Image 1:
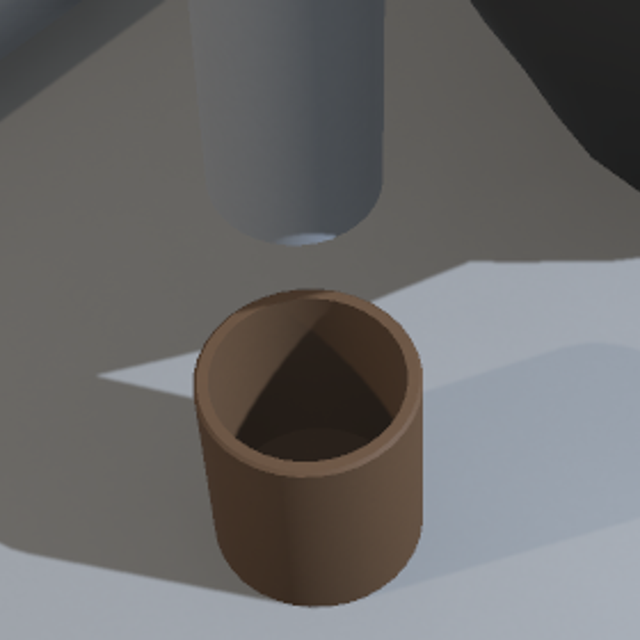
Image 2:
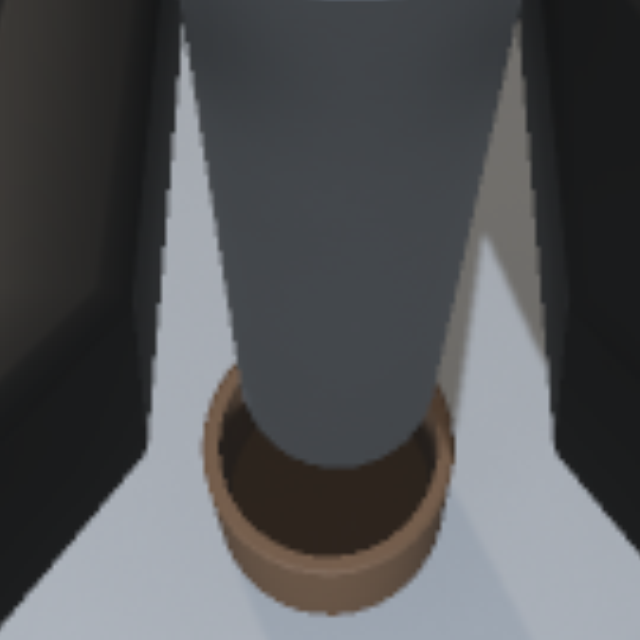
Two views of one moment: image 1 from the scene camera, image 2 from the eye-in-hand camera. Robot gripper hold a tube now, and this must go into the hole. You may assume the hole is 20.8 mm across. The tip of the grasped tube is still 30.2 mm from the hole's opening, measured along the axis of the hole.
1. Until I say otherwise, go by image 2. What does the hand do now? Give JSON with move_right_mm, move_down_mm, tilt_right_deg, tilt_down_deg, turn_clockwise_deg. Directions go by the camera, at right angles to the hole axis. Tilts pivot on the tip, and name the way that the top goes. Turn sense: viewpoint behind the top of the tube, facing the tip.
{"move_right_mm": -1.1, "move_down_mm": 0.0, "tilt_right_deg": -1, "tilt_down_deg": -1, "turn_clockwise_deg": 0}
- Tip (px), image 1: (294, 176)
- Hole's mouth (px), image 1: (307, 378)
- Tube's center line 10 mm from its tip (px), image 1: (291, 99)
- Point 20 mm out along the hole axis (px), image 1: (298, 256)
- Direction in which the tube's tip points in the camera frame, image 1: [-0.03, 0.52, 0.85]
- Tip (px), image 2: (337, 367)
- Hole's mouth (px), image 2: (328, 443)
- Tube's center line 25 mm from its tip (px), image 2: (340, 290)
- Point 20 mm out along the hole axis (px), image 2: (326, 395)
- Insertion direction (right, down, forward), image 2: [0.00, 0.43, 0.90]
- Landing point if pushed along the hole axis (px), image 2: (339, 443)
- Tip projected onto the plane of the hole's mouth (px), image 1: (309, 369)
